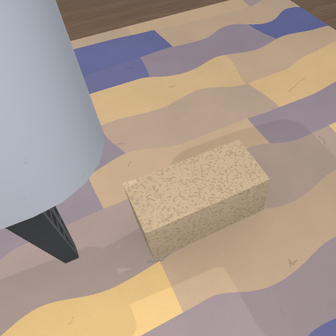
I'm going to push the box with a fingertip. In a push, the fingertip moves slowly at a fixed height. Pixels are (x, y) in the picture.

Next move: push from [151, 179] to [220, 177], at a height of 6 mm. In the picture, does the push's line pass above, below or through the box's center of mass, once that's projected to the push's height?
Above it

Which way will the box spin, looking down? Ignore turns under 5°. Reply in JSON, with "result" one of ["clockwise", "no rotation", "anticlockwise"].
{"result": "clockwise"}
